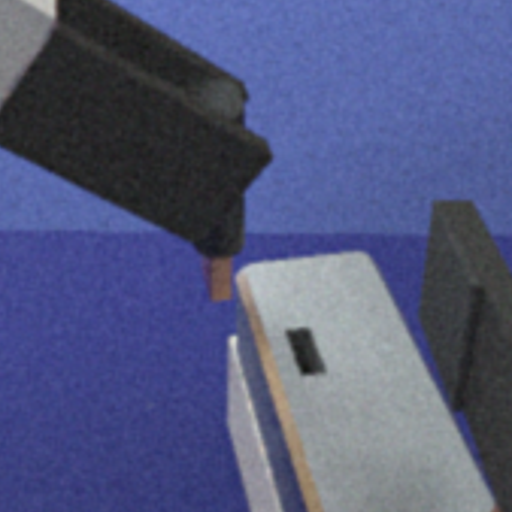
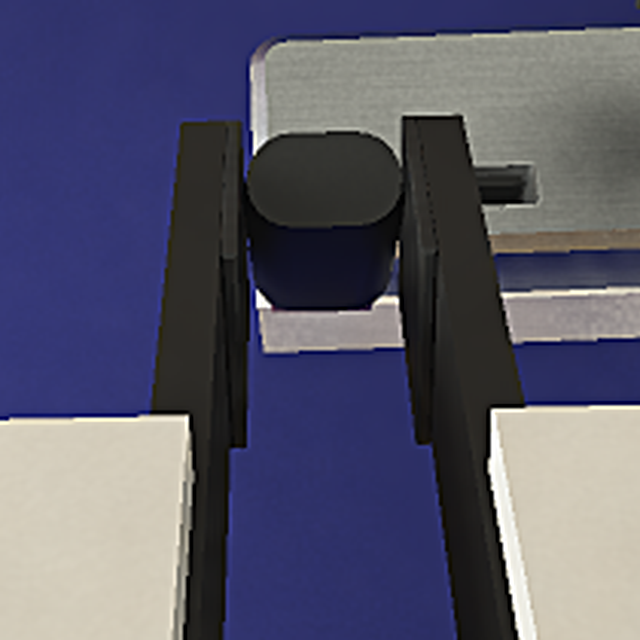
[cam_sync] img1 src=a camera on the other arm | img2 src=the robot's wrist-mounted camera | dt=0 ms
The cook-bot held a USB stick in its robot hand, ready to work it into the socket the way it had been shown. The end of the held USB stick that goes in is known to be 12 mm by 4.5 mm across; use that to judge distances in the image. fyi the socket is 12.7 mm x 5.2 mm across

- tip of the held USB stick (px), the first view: (216, 282)
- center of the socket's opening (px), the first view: (305, 351)
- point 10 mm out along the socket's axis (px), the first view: (308, 311)
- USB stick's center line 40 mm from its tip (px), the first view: (216, 114)
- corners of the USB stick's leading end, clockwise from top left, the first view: (201, 265), (222, 262), (232, 300), (210, 302)
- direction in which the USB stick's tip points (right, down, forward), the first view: [0.02, 0.82, 0.57]
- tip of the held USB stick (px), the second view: (320, 294)
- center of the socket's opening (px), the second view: (486, 185)
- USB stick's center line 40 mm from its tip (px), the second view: (324, 189)
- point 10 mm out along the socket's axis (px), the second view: (495, 159)
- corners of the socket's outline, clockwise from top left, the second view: (434, 168), (535, 164), (539, 203), (437, 207)
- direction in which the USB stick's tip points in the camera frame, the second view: [0.01, 0.38, 0.93]
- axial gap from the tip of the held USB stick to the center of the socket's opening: 1.2 mm
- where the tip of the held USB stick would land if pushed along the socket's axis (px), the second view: (320, 296)
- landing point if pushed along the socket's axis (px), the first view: (216, 286)
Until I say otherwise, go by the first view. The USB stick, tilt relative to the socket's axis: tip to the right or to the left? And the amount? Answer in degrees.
0°
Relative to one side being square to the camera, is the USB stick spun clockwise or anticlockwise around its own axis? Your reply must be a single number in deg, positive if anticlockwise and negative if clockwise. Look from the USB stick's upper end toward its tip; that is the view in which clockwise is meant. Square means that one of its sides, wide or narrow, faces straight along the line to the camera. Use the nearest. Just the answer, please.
+9
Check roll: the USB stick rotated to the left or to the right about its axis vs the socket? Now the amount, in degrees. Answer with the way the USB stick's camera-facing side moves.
left, 1°
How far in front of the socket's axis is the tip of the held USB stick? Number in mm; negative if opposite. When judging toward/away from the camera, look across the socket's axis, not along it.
-17.5
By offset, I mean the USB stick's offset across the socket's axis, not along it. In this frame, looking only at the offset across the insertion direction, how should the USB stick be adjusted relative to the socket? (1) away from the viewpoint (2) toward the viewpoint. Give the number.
2
